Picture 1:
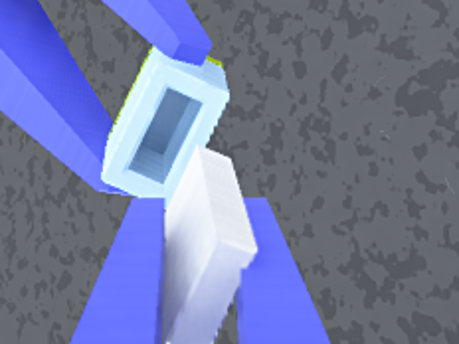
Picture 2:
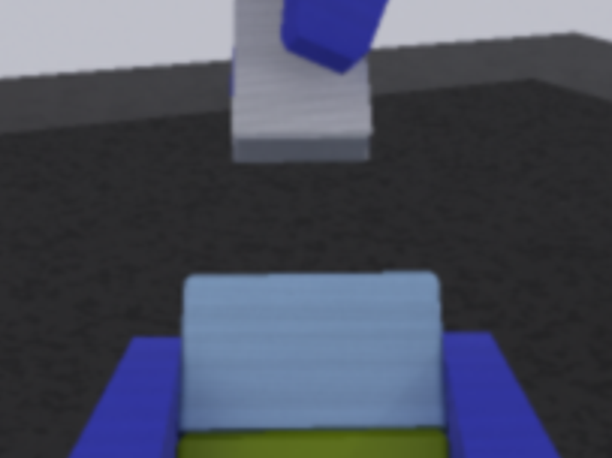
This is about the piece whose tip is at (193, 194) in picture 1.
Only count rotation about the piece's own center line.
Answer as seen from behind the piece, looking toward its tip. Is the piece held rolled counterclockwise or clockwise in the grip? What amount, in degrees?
clockwise, 24.8°

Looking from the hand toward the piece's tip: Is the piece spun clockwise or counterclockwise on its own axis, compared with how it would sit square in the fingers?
clockwise
